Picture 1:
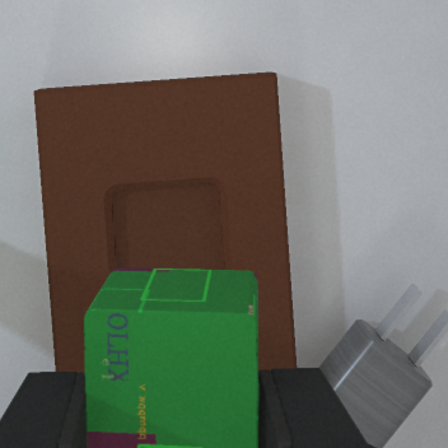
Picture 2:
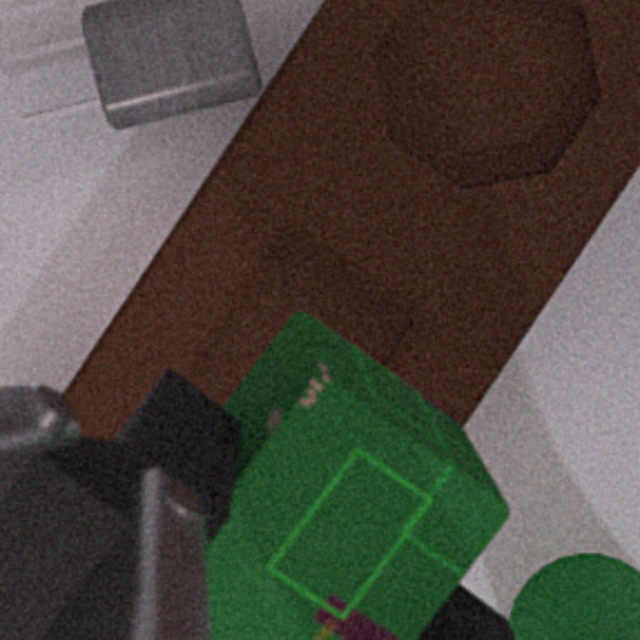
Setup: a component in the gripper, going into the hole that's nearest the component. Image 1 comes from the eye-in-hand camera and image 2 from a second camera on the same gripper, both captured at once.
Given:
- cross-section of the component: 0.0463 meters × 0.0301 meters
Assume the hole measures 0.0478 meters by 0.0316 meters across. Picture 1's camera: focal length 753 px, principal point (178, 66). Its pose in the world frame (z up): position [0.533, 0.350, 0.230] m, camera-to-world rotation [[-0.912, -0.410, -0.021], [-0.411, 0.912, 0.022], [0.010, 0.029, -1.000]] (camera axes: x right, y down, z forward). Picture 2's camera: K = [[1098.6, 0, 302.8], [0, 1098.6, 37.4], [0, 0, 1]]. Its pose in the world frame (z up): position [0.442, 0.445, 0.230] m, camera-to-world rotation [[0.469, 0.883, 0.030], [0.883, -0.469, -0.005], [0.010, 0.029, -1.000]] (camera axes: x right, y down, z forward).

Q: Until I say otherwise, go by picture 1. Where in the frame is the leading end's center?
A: (184, 380)
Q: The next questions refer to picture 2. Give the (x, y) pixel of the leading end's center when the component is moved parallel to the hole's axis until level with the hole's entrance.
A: (286, 352)
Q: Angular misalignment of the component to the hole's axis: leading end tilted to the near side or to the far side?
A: Near side
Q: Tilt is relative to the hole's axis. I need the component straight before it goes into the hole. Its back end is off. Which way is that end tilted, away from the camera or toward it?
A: Away from the camera.
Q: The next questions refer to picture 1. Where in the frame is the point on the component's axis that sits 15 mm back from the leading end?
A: (176, 418)
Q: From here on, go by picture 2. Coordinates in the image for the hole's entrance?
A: (287, 374)
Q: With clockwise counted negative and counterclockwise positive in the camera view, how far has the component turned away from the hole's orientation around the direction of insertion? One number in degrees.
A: -3°
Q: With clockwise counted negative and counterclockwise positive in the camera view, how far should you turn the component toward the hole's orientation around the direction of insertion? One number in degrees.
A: +3°
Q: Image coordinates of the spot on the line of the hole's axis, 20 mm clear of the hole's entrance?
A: (286, 411)
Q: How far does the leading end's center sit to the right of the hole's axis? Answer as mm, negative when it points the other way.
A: -0.3
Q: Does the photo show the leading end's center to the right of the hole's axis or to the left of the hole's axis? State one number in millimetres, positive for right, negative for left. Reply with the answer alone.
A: -0.3
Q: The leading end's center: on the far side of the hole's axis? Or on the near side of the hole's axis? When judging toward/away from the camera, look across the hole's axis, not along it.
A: Near side
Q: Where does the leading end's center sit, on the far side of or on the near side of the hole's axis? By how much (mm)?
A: Near side, 4.4 mm
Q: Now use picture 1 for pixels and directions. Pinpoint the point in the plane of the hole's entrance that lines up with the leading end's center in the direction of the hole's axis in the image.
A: (180, 280)
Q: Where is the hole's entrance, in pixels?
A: (170, 269)
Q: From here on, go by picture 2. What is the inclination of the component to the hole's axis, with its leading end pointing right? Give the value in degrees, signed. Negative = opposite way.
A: -6
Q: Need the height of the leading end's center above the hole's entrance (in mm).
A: 64.8 mm
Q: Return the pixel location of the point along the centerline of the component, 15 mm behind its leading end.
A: (294, 557)
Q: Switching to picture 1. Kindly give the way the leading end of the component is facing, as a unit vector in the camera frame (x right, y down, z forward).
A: [0.11, -0.05, 0.99]
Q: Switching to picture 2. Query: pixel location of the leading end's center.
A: (283, 498)
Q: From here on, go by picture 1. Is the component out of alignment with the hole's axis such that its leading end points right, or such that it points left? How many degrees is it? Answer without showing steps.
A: Right, 7°
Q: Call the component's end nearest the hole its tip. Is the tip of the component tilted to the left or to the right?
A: The tip is tilted to the right.
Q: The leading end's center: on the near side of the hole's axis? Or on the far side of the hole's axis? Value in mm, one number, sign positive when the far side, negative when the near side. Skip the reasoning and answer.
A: 3.4
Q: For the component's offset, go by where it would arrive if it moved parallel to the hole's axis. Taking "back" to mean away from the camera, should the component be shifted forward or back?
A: forward
